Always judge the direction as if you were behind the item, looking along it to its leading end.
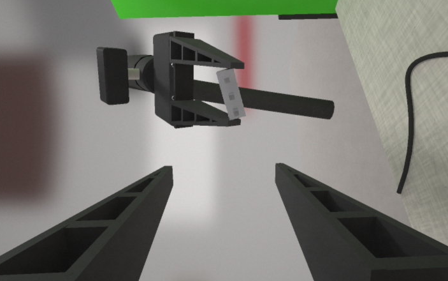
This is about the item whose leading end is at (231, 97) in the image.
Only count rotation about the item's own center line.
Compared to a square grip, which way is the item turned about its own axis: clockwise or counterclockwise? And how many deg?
Clockwise, 19°
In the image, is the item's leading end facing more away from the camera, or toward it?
Toward
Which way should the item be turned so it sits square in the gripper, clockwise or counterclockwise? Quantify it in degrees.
Counterclockwise, 19°
